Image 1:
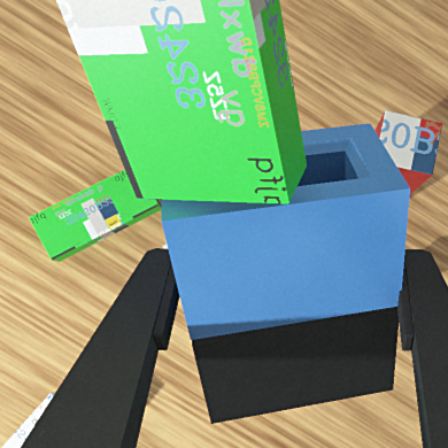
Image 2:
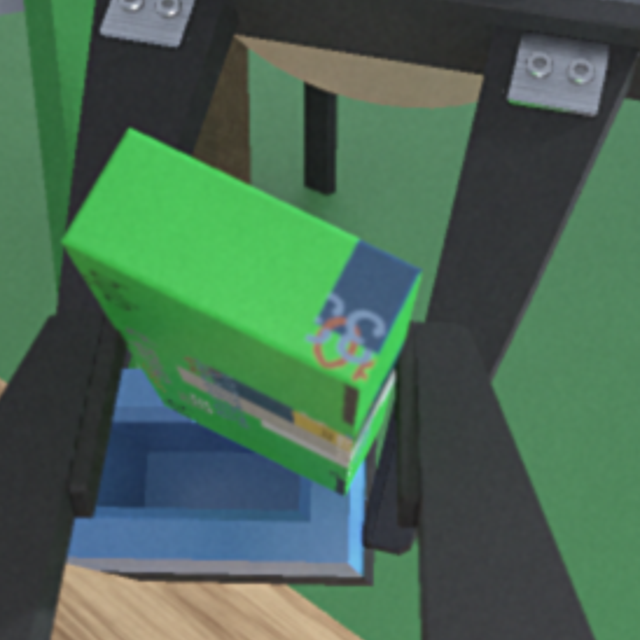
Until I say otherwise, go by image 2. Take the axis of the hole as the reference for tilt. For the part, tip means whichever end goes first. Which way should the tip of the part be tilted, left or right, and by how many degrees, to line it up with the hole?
Right, 6 degrees
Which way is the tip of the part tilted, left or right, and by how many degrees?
Left, 6 degrees
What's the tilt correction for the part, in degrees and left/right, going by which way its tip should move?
6° right
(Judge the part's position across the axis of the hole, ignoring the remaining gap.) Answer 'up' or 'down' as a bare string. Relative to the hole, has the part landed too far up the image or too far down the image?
up
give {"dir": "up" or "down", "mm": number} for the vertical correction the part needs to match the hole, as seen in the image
{"dir": "down", "mm": 7.0}
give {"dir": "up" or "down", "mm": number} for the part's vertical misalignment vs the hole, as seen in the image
{"dir": "up", "mm": 7.0}
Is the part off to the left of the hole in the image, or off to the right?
It's off to the right.
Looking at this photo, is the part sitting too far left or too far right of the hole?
It's sitting too far right.
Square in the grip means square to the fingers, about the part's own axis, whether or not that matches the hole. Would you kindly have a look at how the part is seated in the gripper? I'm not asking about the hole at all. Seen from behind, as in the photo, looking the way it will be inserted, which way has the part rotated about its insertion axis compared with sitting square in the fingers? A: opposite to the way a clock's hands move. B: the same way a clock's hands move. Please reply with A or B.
B
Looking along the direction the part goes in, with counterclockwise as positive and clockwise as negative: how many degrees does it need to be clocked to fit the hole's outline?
25°
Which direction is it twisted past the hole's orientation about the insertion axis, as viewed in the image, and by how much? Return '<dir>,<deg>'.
clockwise,25
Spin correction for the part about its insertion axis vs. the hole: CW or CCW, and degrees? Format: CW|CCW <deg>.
CCW 25
